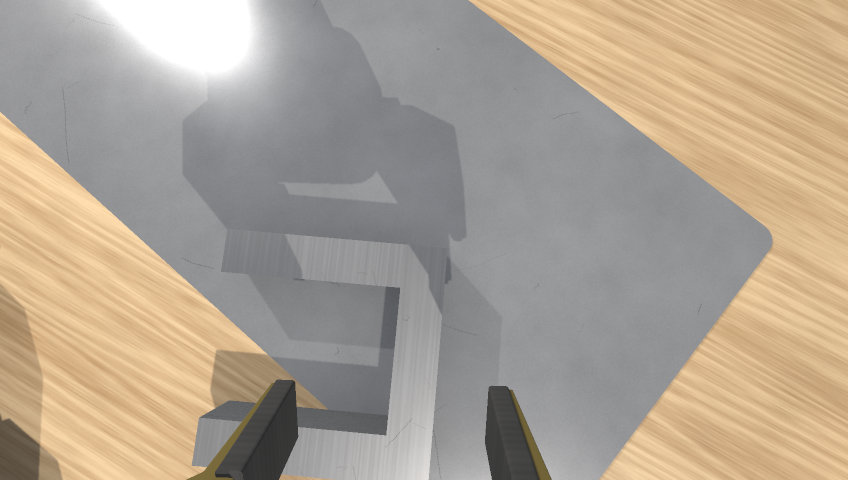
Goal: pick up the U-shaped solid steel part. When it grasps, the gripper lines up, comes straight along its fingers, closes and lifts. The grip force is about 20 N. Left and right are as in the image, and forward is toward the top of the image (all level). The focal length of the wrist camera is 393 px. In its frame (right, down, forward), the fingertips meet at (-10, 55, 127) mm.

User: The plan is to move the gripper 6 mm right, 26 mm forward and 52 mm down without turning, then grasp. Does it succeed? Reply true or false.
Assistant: true

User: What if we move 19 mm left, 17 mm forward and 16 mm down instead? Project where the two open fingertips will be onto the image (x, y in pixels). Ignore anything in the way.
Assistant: (260, 348) and (425, 352)

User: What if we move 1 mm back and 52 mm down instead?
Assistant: (335, 375) and (469, 379)

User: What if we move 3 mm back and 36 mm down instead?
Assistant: (325, 388) and (473, 392)

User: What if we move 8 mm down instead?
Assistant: (304, 402) and (482, 407)

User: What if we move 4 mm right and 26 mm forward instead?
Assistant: (311, 326) and (496, 331)

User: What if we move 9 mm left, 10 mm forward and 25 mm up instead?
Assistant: (235, 398) and (467, 405)

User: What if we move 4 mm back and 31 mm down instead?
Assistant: (321, 395) and (474, 400)
